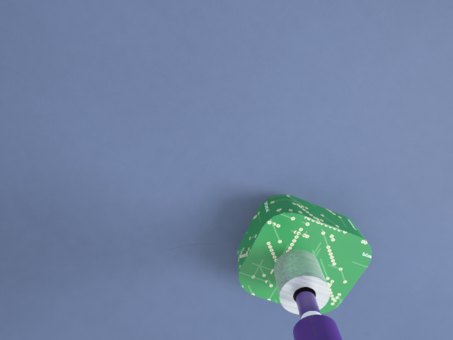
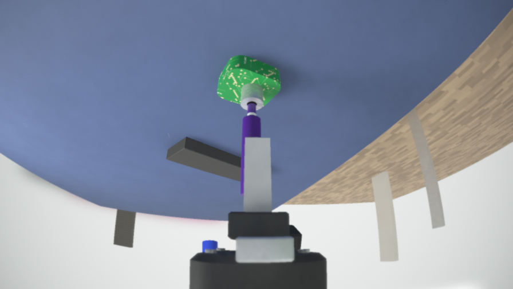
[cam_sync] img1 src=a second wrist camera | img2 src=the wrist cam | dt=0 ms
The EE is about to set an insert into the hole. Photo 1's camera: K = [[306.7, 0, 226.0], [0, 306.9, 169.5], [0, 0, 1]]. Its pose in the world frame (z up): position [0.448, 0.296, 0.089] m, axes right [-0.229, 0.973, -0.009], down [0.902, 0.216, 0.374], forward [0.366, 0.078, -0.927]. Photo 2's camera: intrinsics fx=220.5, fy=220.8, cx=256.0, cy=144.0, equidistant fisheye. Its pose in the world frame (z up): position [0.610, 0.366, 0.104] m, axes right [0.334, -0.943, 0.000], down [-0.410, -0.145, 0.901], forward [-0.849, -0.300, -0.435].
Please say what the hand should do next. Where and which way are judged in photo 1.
It's lined up and straight, so guide it straight in.
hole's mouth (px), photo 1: (304, 295)
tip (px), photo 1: (305, 298)
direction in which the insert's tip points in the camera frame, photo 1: [0.01, -0.37, 0.93]
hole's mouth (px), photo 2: (251, 104)
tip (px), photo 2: (251, 105)
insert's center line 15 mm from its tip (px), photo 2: (251, 126)
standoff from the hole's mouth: 1.0 mm
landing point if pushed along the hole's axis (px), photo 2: (251, 104)
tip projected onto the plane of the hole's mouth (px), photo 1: (304, 295)
